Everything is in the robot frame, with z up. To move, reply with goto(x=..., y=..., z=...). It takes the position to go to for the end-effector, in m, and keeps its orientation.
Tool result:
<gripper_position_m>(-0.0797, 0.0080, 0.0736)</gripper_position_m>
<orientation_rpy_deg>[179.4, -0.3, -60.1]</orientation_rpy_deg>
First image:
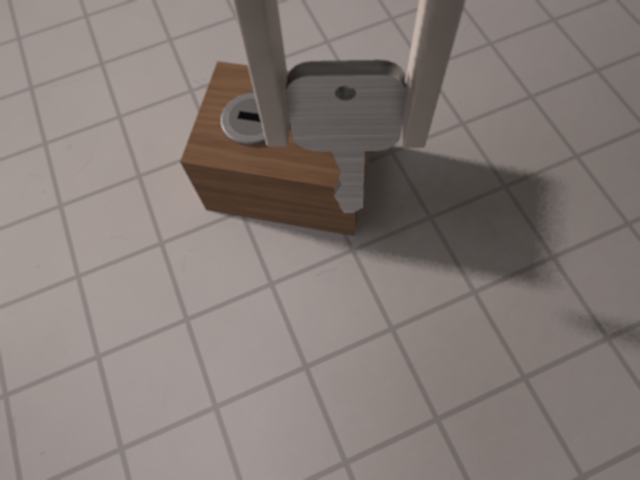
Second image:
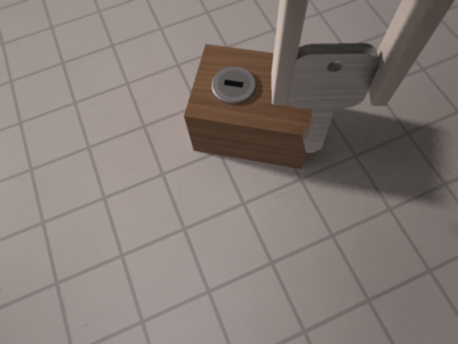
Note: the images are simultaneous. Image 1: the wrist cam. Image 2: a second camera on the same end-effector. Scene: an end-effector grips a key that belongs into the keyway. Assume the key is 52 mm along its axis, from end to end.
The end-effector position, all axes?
(-0.0797, 0.0080, 0.0736)
